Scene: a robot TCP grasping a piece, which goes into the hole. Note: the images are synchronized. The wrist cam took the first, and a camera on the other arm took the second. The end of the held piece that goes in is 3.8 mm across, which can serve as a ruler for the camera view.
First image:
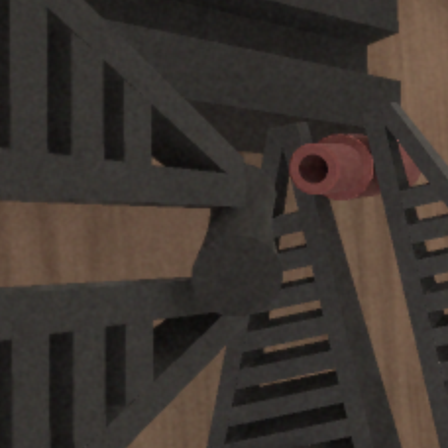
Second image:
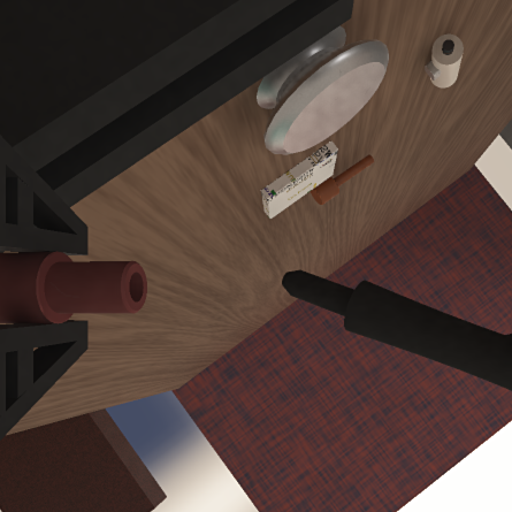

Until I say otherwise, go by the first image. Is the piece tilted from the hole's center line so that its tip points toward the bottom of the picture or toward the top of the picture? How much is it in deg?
up, 10.5 deg
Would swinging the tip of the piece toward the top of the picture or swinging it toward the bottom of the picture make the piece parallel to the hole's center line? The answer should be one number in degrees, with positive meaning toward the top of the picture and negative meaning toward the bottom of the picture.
-10.5
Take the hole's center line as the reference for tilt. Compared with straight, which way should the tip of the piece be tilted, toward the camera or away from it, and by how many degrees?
Toward the camera, 21.5°
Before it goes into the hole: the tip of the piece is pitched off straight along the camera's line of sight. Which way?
Away from the lens
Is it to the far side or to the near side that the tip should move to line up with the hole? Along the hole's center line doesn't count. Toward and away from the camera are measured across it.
near side
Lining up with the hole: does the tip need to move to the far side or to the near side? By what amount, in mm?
near side, 0.9 mm
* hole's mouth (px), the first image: (313, 168)
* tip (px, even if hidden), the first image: (243, 176)
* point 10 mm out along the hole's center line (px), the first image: (287, 170)
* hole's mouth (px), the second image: (136, 287)
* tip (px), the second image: (285, 279)
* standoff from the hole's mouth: 22.0 mm
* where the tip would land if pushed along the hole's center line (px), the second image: (135, 280)
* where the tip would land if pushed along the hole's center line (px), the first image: (307, 171)
